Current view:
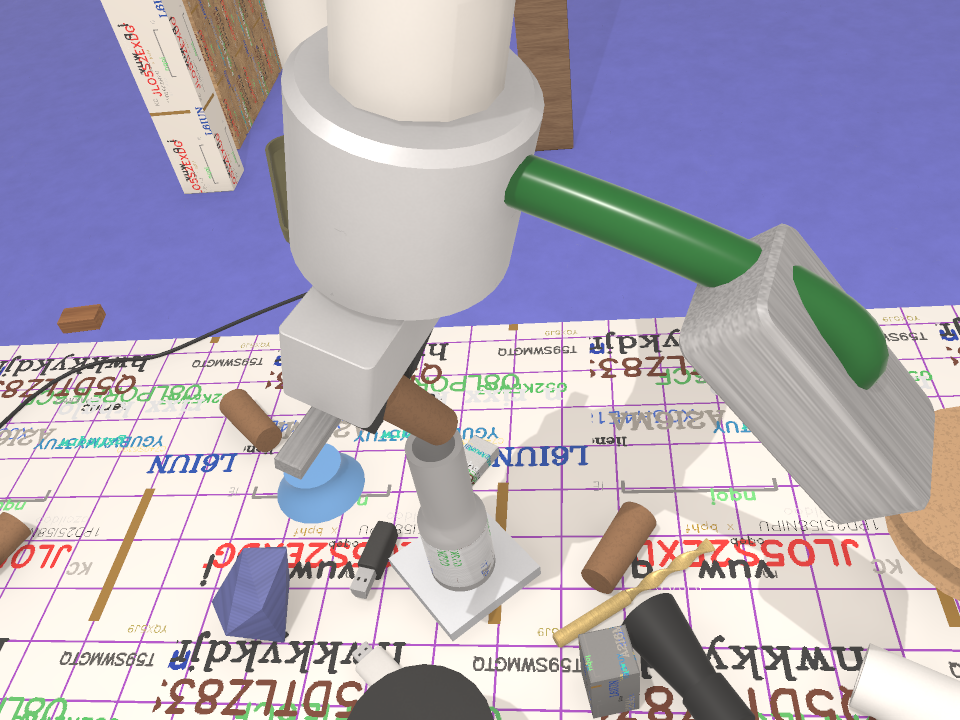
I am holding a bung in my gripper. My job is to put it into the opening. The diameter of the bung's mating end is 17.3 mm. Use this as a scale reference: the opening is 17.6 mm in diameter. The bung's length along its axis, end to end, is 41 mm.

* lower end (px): [440, 425]
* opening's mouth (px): [433, 444]
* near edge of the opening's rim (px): [437, 461]
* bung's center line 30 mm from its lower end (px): [396, 399]
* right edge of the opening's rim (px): [454, 439]
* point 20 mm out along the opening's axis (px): [425, 411]
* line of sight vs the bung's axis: 39 deg
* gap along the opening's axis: 6.2 mm
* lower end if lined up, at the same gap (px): [430, 434]
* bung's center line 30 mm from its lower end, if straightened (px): [428, 373]
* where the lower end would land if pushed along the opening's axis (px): [442, 436]

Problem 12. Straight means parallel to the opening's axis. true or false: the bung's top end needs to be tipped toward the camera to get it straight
false

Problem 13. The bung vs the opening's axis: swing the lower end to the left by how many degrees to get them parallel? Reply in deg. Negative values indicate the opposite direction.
27

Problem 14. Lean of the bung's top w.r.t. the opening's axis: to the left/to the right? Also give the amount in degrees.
left, 27 deg

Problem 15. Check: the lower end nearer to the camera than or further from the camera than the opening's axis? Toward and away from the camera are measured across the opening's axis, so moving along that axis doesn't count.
further
